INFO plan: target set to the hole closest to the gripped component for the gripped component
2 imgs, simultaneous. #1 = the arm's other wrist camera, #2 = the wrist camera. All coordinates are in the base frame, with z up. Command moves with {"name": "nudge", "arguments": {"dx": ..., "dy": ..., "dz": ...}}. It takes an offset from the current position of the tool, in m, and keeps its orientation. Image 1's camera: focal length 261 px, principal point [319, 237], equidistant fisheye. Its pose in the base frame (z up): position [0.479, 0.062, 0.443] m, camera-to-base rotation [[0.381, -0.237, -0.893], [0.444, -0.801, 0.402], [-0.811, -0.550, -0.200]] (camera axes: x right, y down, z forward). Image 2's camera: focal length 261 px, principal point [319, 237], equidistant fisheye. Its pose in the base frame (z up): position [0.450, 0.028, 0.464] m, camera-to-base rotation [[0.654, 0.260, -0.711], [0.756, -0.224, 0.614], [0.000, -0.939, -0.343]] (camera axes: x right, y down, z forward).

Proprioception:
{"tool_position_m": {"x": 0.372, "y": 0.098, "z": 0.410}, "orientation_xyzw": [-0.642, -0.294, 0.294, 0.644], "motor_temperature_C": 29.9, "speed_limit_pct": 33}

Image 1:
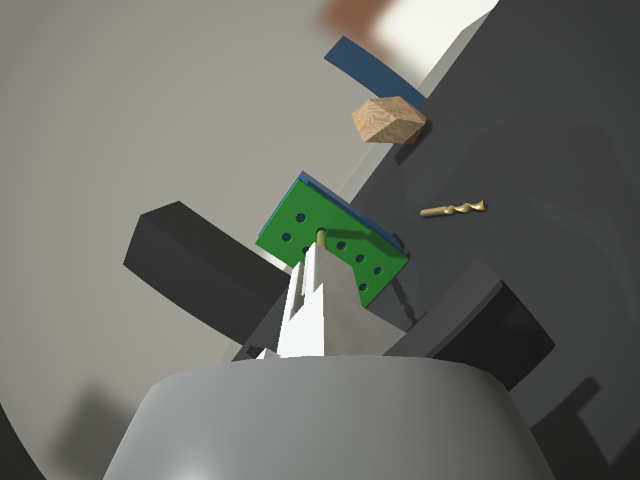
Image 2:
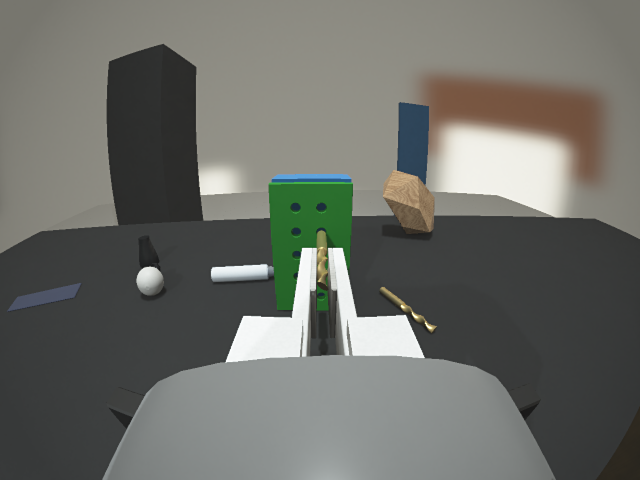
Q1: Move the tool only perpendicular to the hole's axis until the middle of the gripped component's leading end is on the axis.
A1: {"name": "nudge", "arguments": {"dx": 0.000, "dy": 0.000, "dz": 0.000}}

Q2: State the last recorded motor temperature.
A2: 29.9 C
